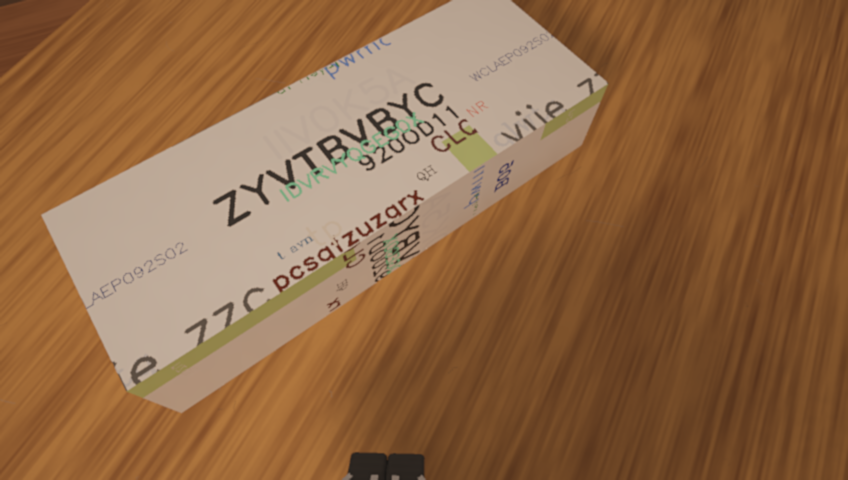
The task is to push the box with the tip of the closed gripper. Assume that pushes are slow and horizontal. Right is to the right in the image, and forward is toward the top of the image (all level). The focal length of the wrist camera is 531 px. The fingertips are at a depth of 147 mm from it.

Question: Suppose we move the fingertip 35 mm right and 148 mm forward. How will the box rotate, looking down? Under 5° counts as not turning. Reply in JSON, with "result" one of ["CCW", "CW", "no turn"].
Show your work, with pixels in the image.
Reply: The push goes from [388, 473] to [487, 71].
In the image, it goes mostly up.
The center of mass is at [351, 174]. Projected to the push's height, it's at [349, 166].
The push's line passes right of the center of mass.
Pushing up, right of the center of mass, turns it counterclockwise.
Answer: {"result": "CCW"}
